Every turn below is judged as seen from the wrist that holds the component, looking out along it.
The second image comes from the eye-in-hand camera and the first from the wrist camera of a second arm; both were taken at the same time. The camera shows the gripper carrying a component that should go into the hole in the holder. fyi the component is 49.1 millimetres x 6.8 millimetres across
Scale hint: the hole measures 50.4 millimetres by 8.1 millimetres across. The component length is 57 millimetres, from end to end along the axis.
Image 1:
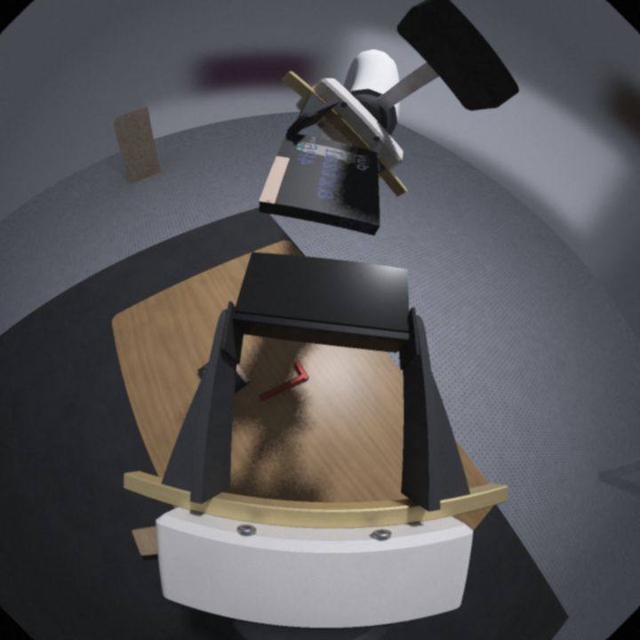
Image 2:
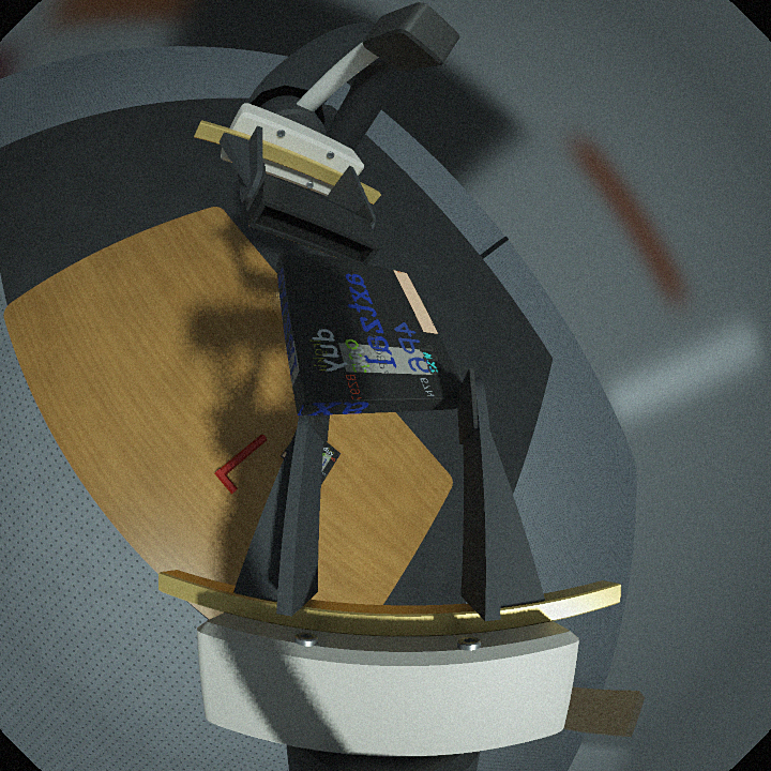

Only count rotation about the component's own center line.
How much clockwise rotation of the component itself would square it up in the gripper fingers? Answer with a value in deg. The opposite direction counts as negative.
-29
